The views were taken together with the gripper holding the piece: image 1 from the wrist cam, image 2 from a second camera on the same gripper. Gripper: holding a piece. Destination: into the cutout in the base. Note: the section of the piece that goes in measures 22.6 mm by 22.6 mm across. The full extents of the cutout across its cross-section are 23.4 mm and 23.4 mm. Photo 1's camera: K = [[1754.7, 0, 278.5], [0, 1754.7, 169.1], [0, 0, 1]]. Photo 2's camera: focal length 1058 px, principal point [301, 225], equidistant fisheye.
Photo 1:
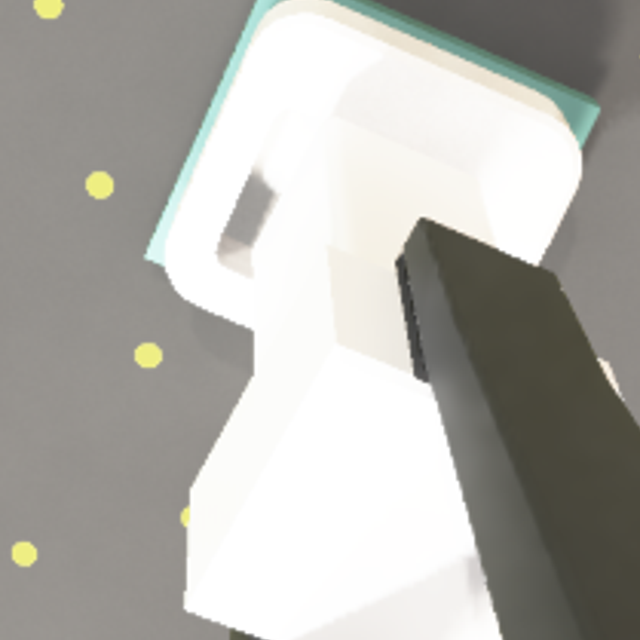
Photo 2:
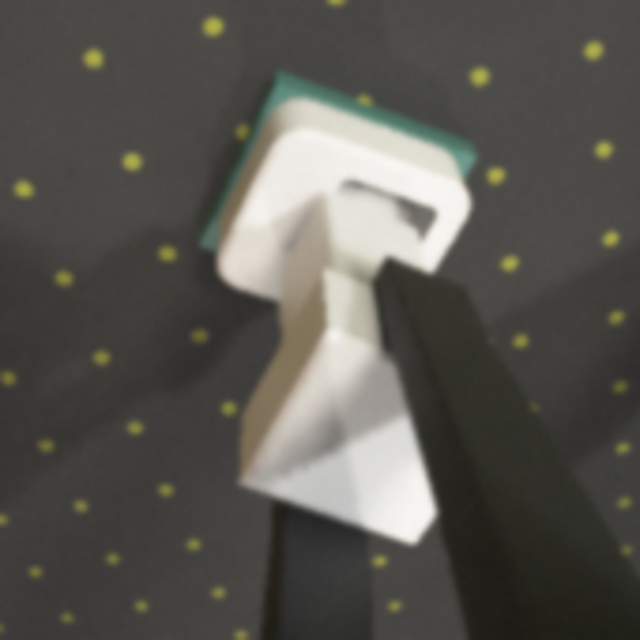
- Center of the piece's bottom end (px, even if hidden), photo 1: [365, 218]
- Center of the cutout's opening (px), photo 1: [327, 218]
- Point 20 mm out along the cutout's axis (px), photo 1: [326, 268]
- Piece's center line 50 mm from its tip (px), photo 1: [398, 439]
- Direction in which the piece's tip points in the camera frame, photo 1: [-0.02, -0.42, 0.91]
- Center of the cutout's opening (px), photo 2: [370, 235]
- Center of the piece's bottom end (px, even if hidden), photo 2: [349, 253]
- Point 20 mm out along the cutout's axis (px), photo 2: [382, 293]
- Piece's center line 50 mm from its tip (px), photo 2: [366, 385]
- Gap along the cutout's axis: 4 mm
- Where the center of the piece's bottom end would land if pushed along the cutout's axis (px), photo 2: [346, 241]
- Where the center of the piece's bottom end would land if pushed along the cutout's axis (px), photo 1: [365, 209]
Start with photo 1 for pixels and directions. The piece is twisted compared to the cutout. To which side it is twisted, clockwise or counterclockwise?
Clockwise
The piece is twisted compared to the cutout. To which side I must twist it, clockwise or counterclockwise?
Counterclockwise
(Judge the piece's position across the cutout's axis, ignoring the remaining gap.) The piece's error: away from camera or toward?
Toward the camera.
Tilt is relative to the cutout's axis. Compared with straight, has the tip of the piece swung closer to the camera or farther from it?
closer
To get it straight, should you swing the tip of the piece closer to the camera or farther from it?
farther
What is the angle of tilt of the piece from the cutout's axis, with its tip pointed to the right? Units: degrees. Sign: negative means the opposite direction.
-3
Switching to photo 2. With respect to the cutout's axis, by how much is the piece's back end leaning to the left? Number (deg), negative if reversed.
1
